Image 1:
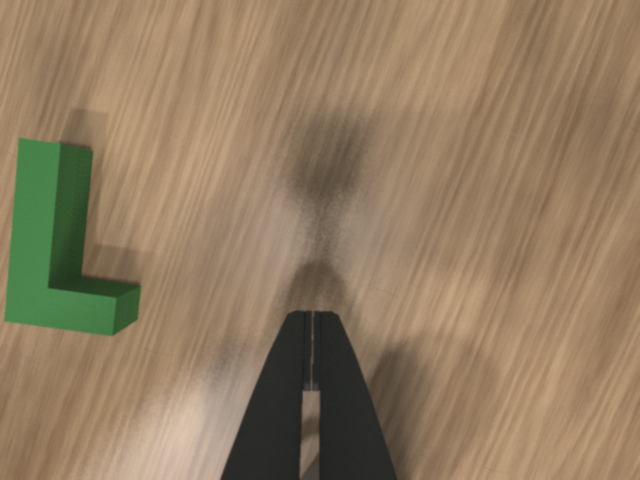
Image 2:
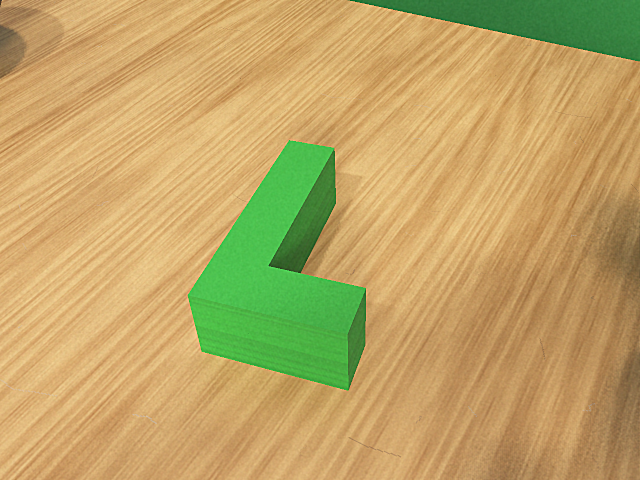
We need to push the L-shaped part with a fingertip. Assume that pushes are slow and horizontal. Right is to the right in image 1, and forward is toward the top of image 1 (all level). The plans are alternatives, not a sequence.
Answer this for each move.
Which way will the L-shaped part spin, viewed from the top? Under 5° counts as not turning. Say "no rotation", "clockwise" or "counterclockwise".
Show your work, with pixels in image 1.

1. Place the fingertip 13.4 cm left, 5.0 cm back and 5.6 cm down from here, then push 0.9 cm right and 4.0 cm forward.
Center of mass: (63, 252)
Path: (32, 385) to (47, 303)
The line of the push goes through the center of mass.
That leaves almost no lever to turn it.
Answer: no rotation

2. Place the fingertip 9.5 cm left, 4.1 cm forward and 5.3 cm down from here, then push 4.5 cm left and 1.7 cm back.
Center of mass: (63, 252)
Path: (101, 194) to (2, 230)
Looking along the push, its line passes 1.7 cm right of the center of mass.
Pushing on the right turns it counterclockwise.
Answer: counterclockwise

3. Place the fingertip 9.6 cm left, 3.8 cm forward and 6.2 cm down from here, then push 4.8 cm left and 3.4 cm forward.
Center of mass: (63, 252)
Path: (110, 201) to (3, 127)
Looking along the push, its line passes 3.3 cm right of the center of mass.
Pushing on the right turns it counterclockwise.
Answer: counterclockwise

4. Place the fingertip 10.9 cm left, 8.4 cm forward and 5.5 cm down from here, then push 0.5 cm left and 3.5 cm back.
Center of mass: (63, 252)
Path: (69, 96) to (62, 175)
The line of the push goes through the center of mass.
That leaves almost no lever to turn it.
Answer: no rotation
